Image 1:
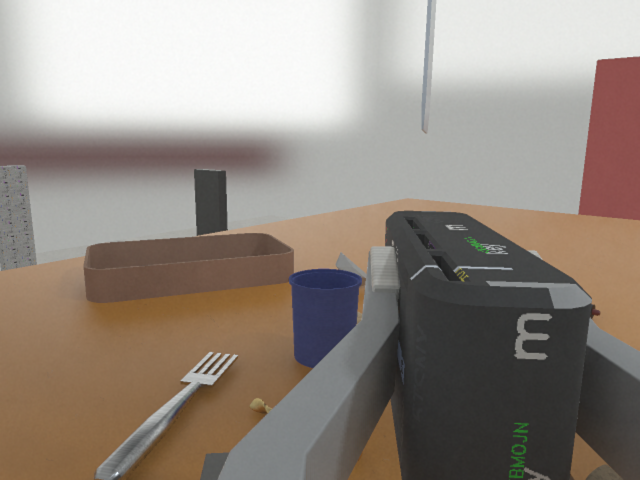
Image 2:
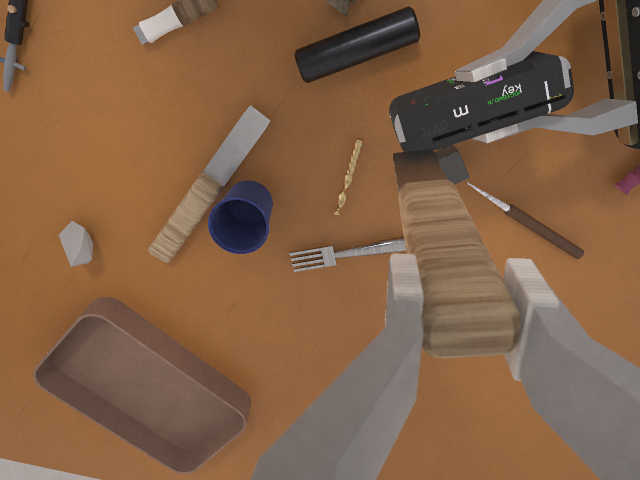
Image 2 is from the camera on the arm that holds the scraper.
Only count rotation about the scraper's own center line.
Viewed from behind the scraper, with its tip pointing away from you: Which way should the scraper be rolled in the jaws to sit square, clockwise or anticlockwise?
Clockwise
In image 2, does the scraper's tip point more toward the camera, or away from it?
Away
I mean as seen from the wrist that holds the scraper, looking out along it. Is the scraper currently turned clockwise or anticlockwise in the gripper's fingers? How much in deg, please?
Anticlockwise, 7.7°
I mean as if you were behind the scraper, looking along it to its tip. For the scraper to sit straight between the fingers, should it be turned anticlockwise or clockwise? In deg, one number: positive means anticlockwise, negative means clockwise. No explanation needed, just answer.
-7.7
